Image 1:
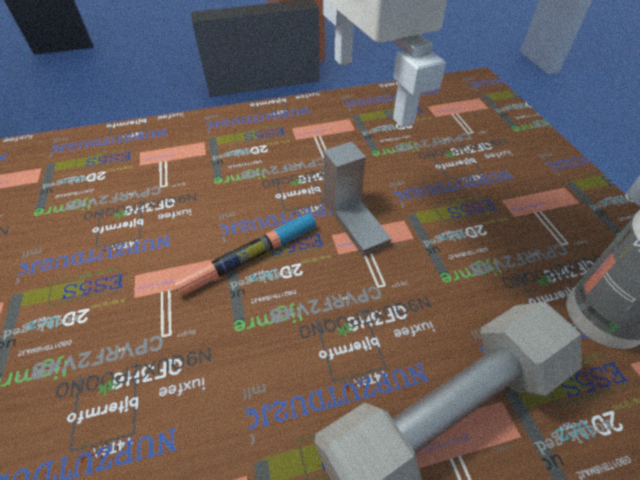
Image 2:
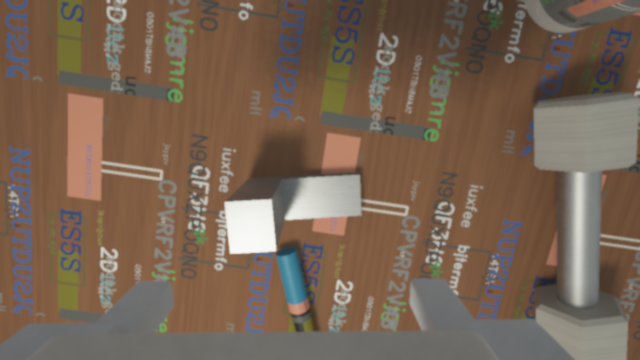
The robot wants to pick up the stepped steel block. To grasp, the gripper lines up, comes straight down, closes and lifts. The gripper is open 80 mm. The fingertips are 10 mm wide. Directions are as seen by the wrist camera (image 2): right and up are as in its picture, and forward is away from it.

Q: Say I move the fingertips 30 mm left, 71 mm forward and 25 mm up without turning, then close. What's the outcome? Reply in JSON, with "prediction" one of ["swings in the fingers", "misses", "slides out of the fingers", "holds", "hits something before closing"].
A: {"prediction": "misses"}
